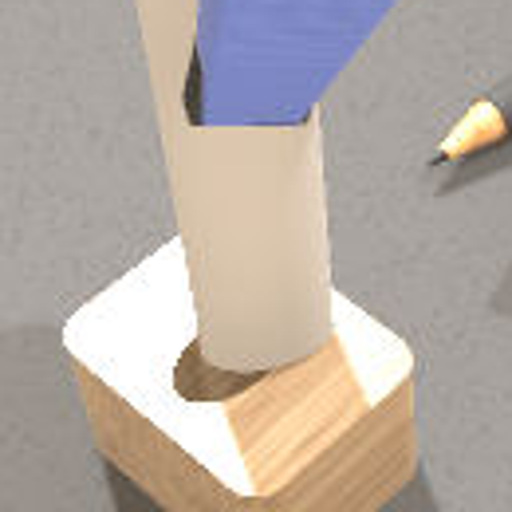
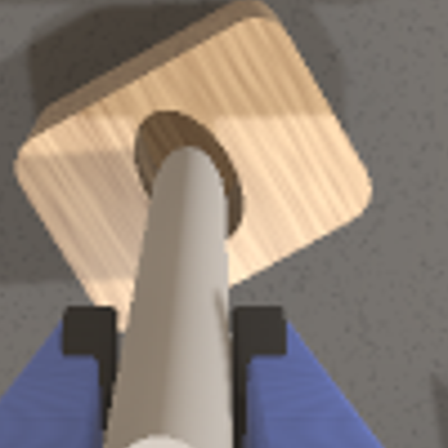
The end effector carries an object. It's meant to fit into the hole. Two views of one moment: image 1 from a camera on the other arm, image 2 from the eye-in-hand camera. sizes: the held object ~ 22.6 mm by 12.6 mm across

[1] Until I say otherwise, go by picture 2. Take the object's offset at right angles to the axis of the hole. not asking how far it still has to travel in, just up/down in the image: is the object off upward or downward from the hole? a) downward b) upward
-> a

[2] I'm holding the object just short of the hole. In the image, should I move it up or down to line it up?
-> up

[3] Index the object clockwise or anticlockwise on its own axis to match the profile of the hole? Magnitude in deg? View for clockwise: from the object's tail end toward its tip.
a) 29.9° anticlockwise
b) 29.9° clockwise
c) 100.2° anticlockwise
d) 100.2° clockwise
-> a

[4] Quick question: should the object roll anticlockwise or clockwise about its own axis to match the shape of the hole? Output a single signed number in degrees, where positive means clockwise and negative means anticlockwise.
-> -29.9

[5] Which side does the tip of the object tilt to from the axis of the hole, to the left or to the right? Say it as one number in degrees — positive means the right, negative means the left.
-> 1.4

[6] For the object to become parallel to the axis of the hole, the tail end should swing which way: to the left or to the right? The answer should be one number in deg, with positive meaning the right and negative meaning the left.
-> 1.4
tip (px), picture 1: x=268, y=337
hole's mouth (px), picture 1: x=236, y=350
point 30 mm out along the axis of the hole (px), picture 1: x=215, y=238
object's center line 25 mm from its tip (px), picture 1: x=256, y=246
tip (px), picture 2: x=188, y=212
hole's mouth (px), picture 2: x=189, y=177
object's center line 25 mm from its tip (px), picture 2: x=184, y=258
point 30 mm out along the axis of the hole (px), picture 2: x=189, y=225
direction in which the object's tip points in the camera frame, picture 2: [0.02, -0.08, 1.00]
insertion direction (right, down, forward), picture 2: [0.00, -0.06, 1.00]
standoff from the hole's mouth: 2 mm
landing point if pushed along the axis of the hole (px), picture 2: x=188, y=210
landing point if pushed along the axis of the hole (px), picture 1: x=269, y=342

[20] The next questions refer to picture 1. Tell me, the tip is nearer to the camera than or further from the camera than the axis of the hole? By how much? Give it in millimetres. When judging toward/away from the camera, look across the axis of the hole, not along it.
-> 0 mm
